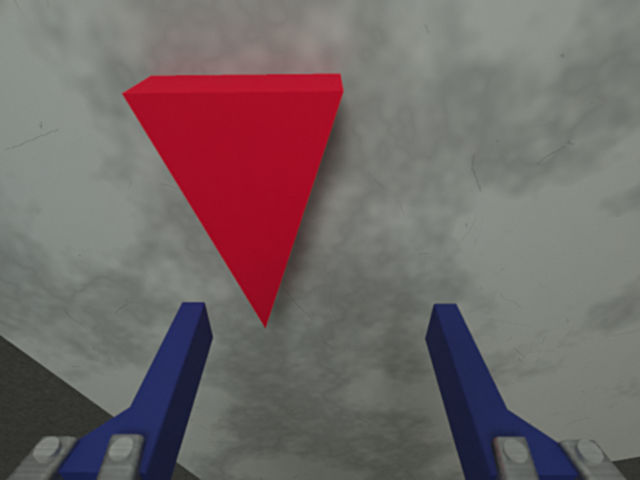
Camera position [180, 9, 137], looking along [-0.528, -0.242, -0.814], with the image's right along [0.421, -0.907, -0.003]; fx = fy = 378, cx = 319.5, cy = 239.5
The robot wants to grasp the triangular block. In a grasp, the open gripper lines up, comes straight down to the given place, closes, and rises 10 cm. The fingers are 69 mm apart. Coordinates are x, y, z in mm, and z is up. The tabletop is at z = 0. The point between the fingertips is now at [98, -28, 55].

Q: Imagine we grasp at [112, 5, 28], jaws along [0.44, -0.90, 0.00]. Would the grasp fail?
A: Yes
